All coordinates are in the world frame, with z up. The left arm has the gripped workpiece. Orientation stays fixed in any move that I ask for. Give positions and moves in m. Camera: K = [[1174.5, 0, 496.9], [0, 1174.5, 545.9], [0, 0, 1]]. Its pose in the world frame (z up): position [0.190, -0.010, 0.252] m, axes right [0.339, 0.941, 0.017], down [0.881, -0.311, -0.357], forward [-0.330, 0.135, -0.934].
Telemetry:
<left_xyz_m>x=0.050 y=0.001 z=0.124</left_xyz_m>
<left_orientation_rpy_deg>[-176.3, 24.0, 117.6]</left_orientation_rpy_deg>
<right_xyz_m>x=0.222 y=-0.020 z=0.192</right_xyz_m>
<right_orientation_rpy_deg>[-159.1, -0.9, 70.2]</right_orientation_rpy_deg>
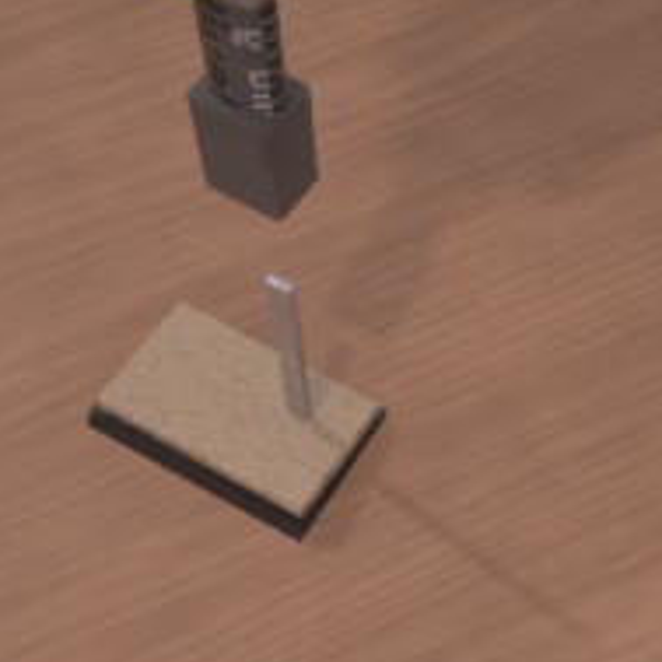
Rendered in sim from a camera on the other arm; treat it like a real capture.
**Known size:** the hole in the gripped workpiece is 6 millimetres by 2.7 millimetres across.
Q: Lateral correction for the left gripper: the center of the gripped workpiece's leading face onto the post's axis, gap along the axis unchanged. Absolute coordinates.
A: x=0.050 y=0.001 z=0.124
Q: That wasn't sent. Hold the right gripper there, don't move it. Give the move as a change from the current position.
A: x=0.000 y=0.000 z=0.000
